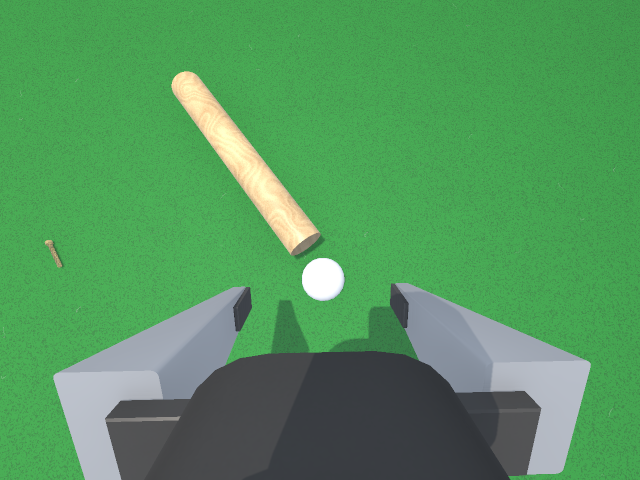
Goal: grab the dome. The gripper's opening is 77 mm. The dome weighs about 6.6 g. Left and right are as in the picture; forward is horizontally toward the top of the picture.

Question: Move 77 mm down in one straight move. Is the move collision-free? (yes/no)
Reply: no
